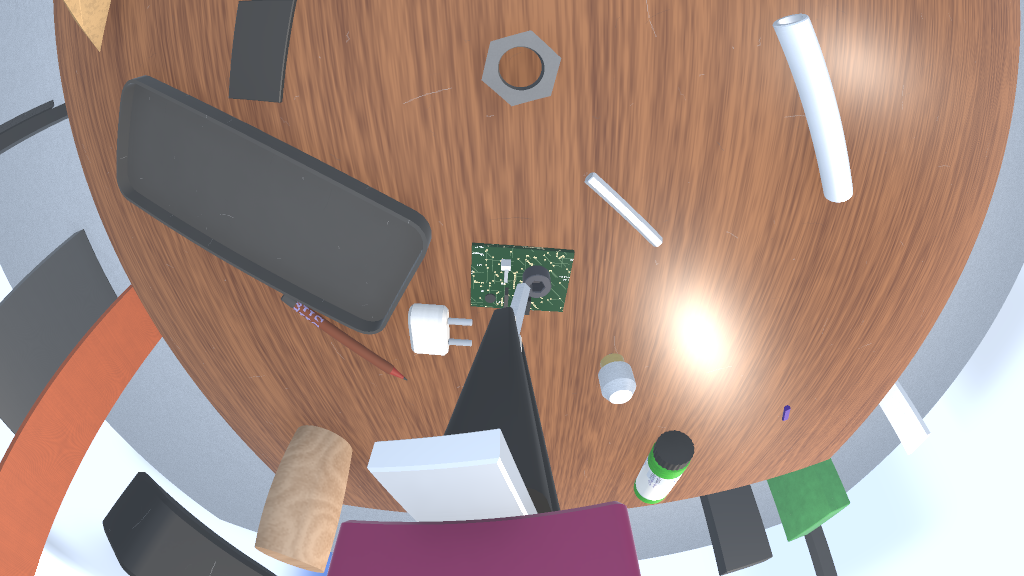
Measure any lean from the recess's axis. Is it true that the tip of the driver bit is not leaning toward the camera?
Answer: Yes

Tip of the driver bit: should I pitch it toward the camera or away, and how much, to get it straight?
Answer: Toward, 12°

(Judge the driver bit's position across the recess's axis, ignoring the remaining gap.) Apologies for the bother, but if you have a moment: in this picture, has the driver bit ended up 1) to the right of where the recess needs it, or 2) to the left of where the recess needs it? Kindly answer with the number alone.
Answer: 2

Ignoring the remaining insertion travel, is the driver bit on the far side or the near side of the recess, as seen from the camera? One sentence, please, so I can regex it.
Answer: It is on the near side.

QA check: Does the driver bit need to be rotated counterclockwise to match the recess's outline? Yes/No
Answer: No

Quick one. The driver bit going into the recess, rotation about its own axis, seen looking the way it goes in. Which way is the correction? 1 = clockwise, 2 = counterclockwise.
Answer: 1

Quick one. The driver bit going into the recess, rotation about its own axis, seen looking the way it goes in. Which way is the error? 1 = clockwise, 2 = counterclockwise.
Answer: 2

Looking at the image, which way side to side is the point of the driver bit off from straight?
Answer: Right

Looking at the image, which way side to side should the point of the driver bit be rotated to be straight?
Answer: Left

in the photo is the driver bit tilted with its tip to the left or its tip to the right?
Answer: right
